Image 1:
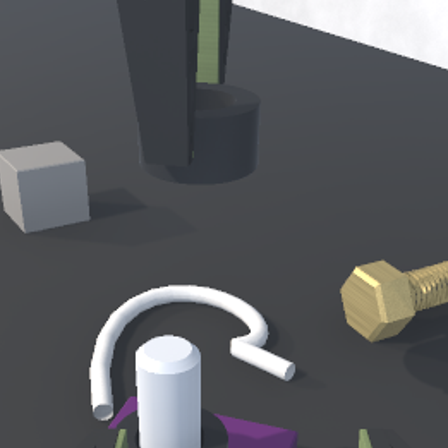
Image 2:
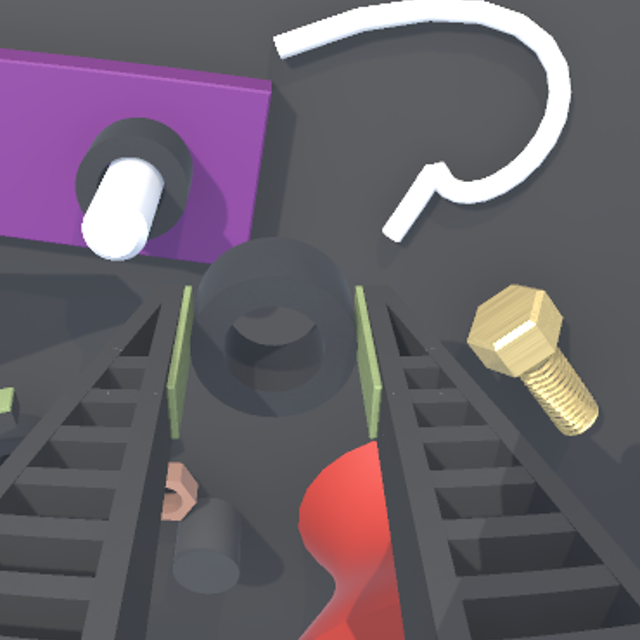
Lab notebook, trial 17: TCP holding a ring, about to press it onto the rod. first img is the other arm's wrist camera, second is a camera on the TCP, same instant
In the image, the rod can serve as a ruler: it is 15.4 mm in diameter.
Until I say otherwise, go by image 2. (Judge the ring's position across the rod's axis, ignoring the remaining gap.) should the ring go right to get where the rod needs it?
no

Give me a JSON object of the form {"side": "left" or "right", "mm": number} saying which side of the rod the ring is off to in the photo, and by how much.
{"side": "right", "mm": 35.7}

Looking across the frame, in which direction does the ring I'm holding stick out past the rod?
To the right.
